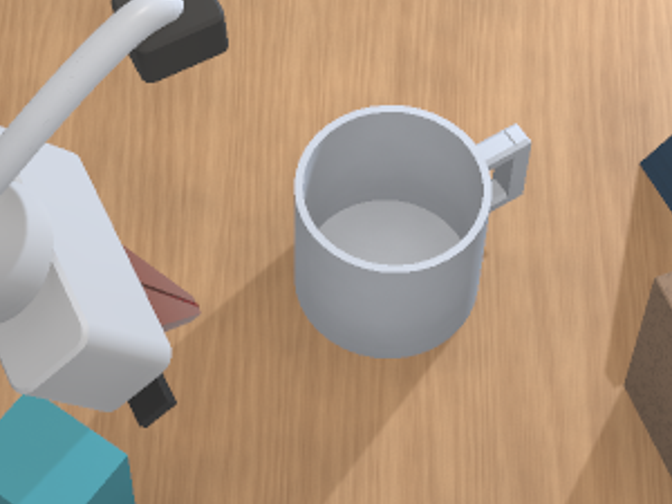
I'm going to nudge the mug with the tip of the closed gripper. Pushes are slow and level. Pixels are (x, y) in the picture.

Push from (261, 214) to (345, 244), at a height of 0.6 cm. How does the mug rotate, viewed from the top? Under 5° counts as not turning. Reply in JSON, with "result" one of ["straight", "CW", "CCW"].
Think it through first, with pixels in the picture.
In the picture, it goes mostly right.
The center of mass is at (399, 235). Projected to the push's height, it's at (397, 263).
The push's line passes through the center of mass.
Pushing right, through the center of mass, slides it with almost no turn.
Answer: {"result": "straight"}
